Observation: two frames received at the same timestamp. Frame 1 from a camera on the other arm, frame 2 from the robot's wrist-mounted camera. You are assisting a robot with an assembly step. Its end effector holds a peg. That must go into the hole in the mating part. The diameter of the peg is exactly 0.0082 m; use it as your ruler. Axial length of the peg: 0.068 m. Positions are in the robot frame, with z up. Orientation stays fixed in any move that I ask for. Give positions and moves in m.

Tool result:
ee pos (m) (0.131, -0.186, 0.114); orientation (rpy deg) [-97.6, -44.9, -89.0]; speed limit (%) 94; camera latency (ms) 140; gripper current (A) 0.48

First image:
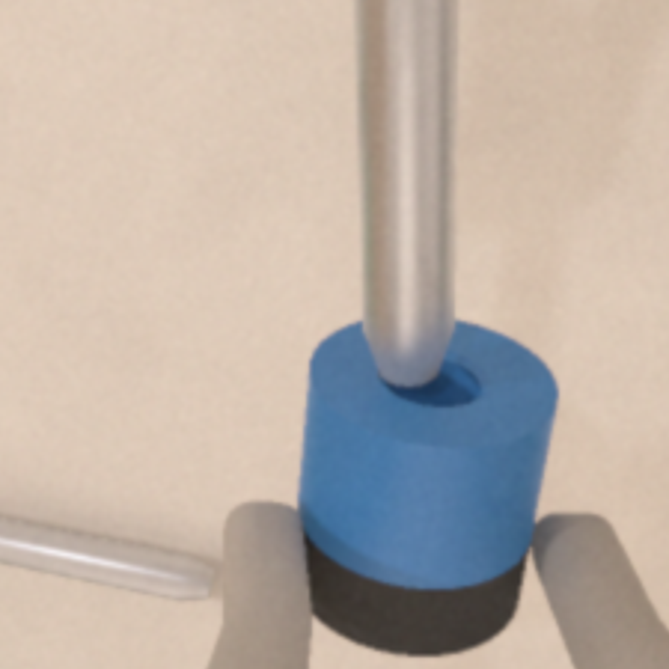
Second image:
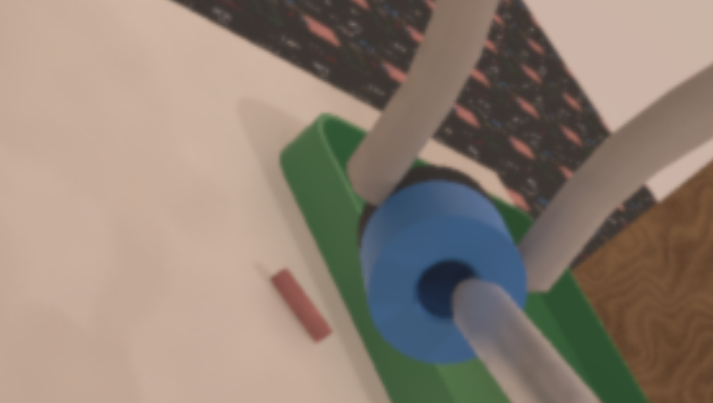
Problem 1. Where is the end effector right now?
(0.131, -0.186, 0.114)
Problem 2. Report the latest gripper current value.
0.48 A
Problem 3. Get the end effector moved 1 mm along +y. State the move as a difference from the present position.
(0.000, 0.001, 0.000)
